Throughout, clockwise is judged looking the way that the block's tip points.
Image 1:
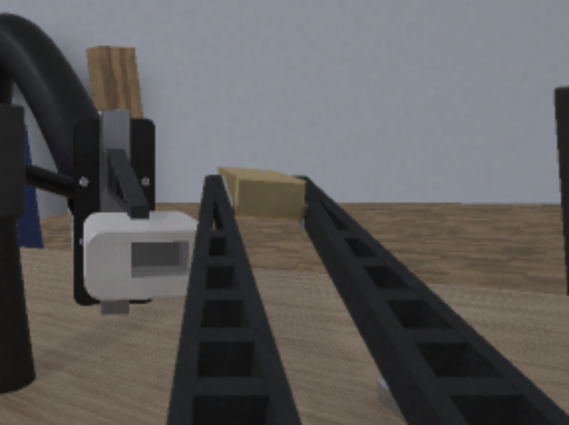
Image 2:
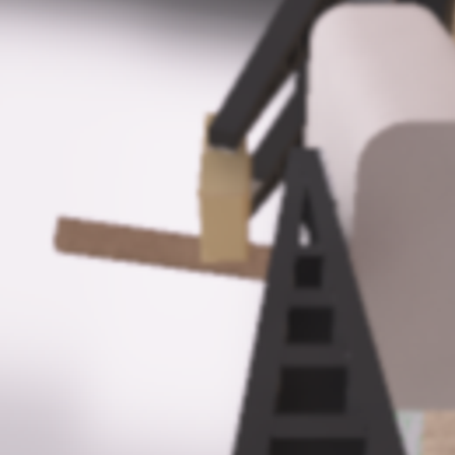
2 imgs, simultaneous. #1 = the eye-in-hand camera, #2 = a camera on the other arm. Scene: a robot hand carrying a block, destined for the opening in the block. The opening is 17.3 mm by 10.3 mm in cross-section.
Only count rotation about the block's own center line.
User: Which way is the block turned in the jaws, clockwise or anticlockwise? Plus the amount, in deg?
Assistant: clockwise, 3.7 degrees
